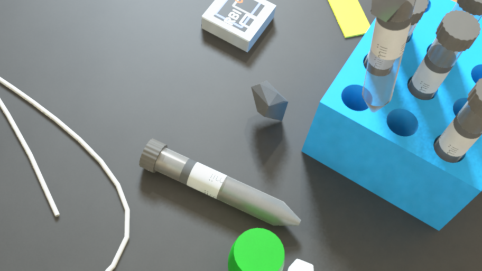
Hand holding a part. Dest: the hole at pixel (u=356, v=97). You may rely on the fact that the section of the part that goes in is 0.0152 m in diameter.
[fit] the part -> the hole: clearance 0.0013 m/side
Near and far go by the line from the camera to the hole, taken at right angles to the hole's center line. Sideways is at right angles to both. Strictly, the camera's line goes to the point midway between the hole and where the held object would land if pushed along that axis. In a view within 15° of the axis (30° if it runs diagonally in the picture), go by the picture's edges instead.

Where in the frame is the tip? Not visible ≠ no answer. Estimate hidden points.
[373, 109]

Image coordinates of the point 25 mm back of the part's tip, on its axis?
[379, 80]

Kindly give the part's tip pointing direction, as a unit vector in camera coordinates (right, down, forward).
[0.08, 0.57, 0.82]

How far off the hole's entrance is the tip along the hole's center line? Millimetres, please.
10.7 mm

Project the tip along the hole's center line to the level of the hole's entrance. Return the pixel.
[368, 119]

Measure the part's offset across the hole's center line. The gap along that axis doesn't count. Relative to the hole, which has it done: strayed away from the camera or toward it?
toward

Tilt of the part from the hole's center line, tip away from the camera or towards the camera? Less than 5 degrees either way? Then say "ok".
ok

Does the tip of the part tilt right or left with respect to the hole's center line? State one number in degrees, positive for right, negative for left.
9.0

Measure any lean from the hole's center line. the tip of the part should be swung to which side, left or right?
left
